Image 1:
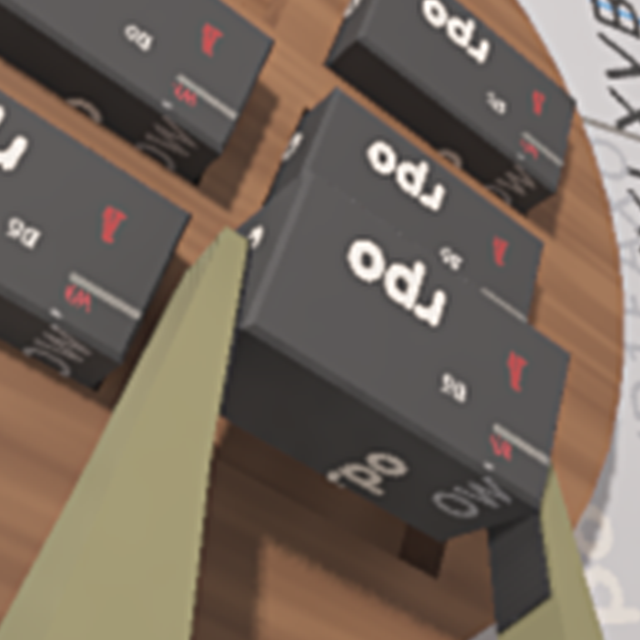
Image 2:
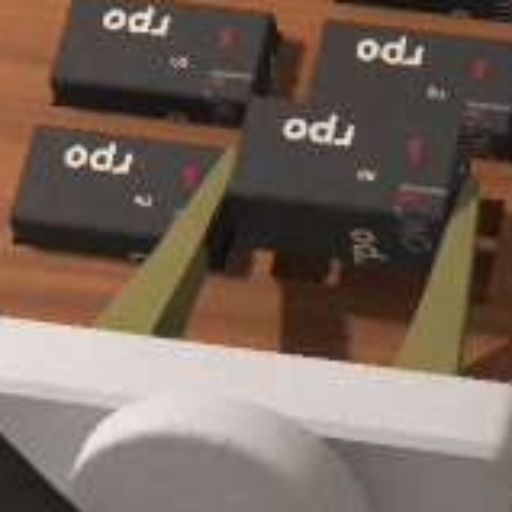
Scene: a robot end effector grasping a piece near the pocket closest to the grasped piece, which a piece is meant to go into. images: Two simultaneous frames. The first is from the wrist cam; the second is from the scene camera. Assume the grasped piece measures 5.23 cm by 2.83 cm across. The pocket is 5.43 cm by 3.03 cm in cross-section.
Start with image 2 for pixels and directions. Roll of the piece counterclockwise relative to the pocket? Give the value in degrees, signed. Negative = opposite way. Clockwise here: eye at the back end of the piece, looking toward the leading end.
0
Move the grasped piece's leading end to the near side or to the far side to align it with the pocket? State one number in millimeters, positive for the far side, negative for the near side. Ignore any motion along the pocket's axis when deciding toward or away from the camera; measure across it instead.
-2
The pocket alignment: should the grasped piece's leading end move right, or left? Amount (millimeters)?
Right, 7 mm
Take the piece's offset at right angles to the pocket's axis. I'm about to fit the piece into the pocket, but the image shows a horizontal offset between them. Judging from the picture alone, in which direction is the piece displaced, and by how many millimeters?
Left, 7 mm.
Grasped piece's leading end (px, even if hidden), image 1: [333, 392]
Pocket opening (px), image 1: [335, 430]
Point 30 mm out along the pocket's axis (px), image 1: [446, 375]
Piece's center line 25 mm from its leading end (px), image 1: [428, 340]
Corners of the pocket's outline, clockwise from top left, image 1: [231, 275], [474, 430], [437, 580], [164, 430]
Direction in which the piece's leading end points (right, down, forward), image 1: [-0.60, 0.34, 0.72]
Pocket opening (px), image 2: [388, 238]
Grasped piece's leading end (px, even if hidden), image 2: [356, 213]
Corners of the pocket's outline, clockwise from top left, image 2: [293, 174], [506, 200], [485, 304], [268, 277]
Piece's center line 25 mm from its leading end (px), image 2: [346, 156]
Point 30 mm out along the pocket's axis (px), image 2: [377, 171]
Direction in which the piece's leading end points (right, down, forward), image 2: [0.04, 0.40, 0.91]
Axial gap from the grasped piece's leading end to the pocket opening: 10 mm
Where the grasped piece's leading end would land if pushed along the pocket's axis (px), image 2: [360, 234]
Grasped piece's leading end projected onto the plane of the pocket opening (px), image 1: [301, 409]
